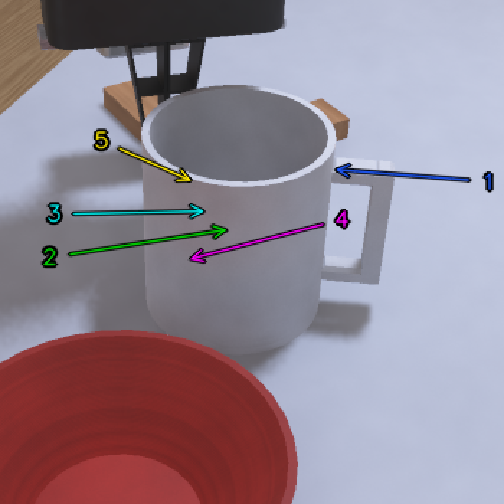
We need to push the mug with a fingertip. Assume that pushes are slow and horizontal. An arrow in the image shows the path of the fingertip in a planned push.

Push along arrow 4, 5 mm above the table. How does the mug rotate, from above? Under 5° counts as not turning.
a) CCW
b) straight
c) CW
a
